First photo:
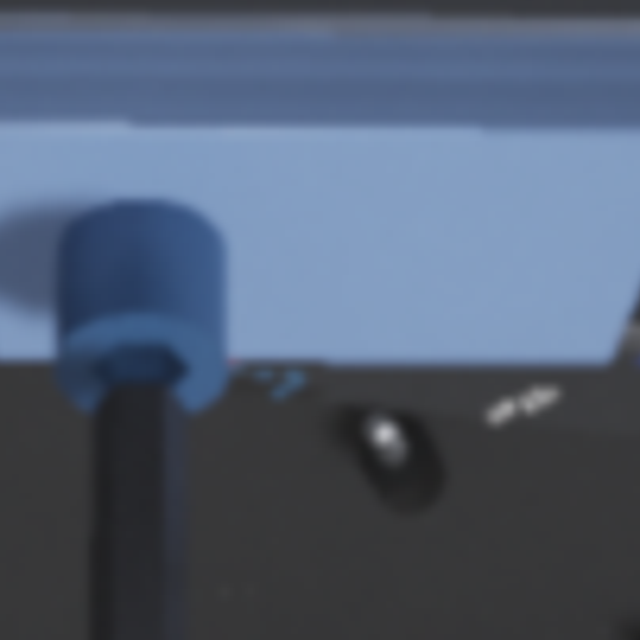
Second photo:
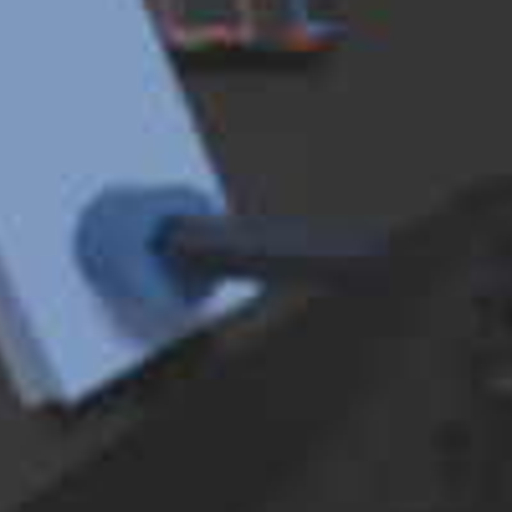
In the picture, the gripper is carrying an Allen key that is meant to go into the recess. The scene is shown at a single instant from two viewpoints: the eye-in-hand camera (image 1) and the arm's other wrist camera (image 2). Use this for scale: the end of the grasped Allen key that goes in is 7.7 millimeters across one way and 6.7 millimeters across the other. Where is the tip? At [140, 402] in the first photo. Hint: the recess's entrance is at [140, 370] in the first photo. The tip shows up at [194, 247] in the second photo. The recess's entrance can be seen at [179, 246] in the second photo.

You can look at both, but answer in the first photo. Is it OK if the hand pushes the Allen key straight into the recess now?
Yes. It's lined up and straight, so slide it straight in.
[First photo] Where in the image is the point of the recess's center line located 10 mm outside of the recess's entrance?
[139, 483]
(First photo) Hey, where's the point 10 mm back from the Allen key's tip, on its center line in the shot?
[139, 516]
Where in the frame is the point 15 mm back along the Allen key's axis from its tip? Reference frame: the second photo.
[274, 253]
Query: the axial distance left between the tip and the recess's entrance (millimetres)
2.8 mm
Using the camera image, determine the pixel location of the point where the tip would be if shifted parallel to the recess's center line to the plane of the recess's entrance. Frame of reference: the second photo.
[180, 246]
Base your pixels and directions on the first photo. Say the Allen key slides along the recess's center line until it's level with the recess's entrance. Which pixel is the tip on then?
[140, 371]
